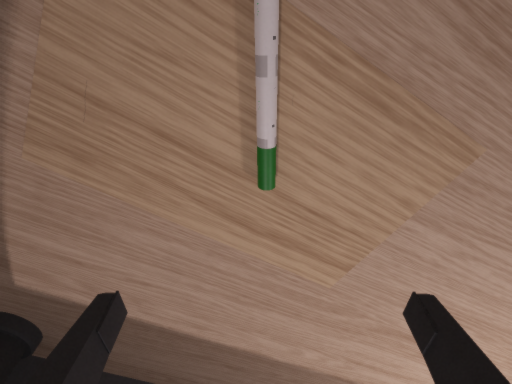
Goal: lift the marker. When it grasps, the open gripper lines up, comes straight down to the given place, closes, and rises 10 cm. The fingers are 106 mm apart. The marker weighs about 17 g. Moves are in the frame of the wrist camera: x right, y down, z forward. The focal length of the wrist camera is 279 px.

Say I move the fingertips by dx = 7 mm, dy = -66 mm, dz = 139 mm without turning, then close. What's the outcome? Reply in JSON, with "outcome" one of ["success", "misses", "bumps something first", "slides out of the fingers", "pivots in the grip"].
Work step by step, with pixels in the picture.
Open fingertips: (206, 163) and (328, 163)
Their height above the table: 6 mm
Way in: clear.
The fingers overlap it by 10 mm from their tips.
Width at the pads: 16 mm
Once gripped, the pads press on it head-on.
Weight: about 17 g
Center of mass: (266, 109), 48 mm horizontally from the middle of where it's gripped
The pads can hold that.
Answer: {"outcome": "success"}

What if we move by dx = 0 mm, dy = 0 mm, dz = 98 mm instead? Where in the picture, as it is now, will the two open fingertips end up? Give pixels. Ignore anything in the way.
(187, 248) and (333, 249)

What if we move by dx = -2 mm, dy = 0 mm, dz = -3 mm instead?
(112, 305) and (405, 306)

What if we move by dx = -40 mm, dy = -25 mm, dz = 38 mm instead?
(79, 222) and (288, 223)

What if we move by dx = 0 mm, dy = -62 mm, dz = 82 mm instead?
(181, 161) and (340, 161)

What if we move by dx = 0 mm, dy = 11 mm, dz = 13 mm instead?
(138, 314) and (389, 315)

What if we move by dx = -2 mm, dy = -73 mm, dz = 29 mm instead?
(149, 125) and (370, 125)

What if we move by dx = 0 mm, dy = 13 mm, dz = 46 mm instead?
(163, 291) and (360, 292)
